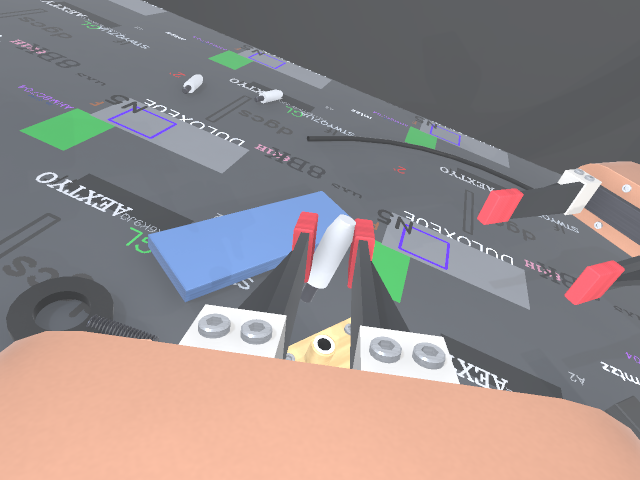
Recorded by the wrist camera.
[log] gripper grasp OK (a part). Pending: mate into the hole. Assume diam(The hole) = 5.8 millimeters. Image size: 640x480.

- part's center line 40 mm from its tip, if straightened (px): (333, 227)
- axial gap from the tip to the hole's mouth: 5.9 mm
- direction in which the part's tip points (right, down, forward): [-0.41, 0.80, 0.44]
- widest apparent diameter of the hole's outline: 15 px
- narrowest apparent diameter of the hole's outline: 12 px
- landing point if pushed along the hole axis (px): (301, 308)
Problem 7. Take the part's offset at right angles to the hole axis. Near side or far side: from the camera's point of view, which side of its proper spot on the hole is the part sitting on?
Far side
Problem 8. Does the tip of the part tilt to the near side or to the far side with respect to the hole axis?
near side
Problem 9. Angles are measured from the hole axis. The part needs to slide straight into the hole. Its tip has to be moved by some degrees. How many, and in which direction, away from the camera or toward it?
12.7 degrees, away from the camera.
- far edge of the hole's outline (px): (326, 338)
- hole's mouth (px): (324, 344)
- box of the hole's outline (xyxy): [317, 338, 331, 350]
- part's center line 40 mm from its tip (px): (347, 220)
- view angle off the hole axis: 38.2 deg
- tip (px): (304, 299)
